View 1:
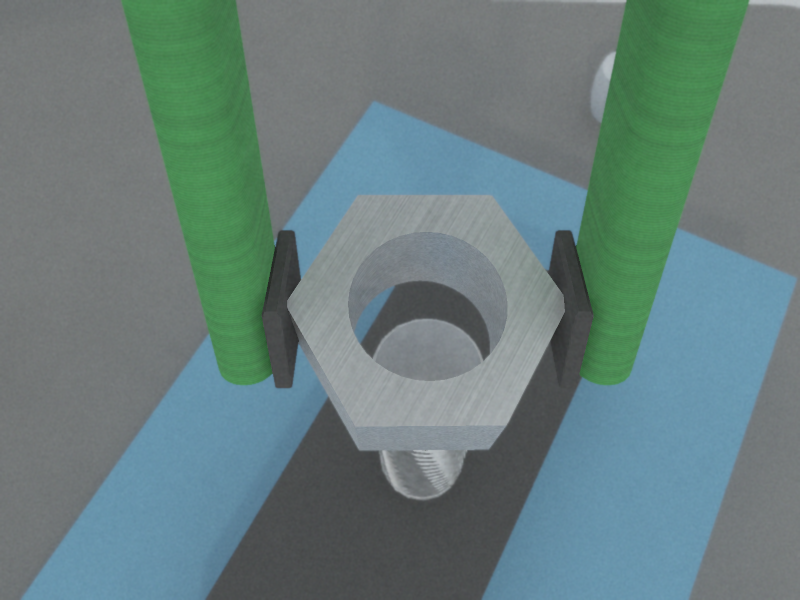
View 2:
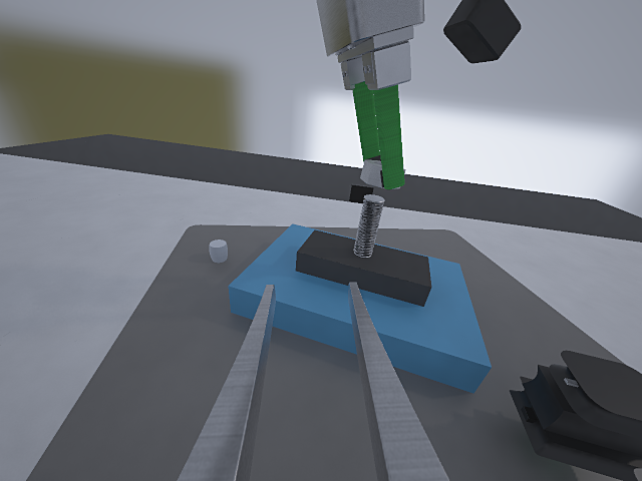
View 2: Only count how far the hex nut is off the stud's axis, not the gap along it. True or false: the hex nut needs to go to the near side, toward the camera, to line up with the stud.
False
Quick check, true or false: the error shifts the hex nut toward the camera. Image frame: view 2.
True
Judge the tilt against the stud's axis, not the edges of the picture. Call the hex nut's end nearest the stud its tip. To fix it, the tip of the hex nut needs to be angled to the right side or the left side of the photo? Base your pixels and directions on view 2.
It needs to be angled to the right side.
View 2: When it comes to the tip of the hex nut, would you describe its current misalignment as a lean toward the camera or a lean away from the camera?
Toward
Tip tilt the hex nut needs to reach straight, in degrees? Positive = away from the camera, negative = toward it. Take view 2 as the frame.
+4°
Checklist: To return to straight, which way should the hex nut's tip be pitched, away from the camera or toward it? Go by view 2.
The tip should be pitched 4° away from the camera.
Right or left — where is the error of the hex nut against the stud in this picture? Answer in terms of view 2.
Right
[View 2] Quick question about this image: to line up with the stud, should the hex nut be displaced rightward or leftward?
It should be displaced leftward.
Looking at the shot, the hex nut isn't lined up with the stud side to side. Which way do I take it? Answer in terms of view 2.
Left
